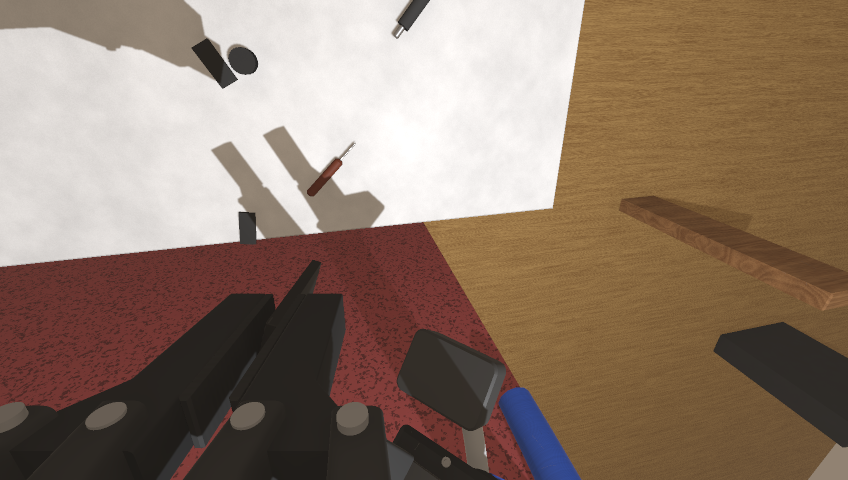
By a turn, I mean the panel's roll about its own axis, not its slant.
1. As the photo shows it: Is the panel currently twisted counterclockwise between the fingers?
no
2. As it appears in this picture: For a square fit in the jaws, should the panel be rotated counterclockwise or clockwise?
counterclockwise
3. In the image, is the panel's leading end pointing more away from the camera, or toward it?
away
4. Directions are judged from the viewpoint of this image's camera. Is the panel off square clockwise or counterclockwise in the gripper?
clockwise
